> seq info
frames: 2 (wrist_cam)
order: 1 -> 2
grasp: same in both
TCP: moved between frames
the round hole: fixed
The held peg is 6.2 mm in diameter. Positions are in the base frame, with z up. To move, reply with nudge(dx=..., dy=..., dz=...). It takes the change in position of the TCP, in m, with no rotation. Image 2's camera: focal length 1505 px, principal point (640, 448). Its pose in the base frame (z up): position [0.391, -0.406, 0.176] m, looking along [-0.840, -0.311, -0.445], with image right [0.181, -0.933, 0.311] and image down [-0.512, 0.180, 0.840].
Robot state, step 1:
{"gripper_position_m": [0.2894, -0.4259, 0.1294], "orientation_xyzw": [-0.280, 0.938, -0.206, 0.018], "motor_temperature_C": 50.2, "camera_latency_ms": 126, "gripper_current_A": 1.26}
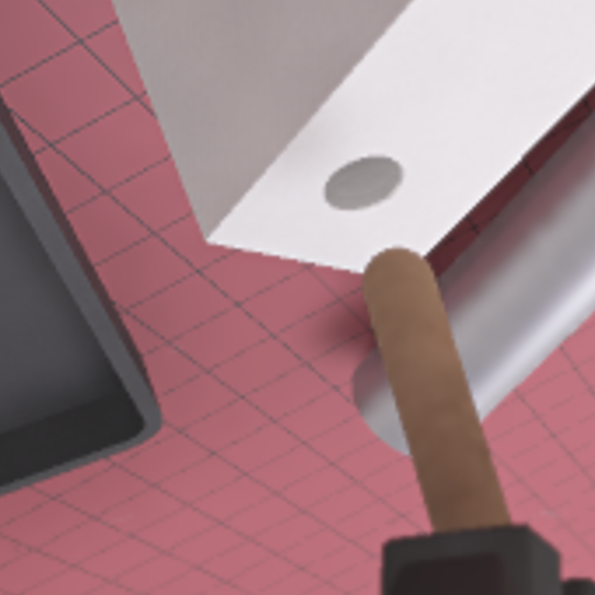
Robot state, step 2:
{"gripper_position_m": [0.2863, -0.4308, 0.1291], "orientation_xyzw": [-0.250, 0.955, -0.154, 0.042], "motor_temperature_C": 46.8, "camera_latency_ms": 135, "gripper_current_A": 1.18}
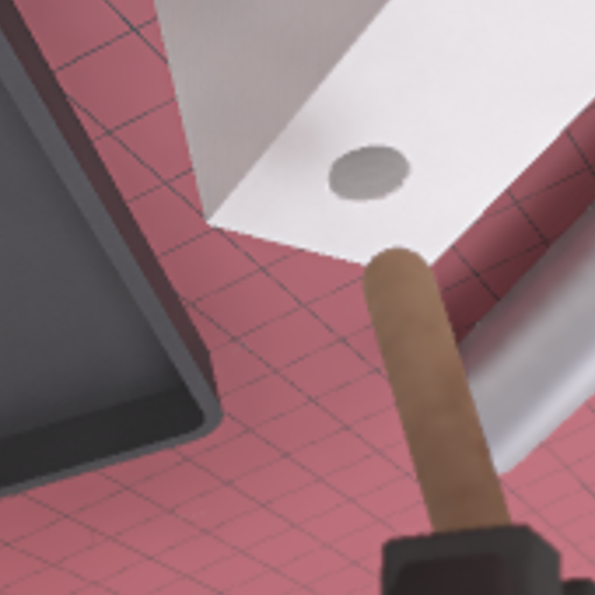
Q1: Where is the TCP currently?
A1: [0.2863, -0.4308, 0.1291]
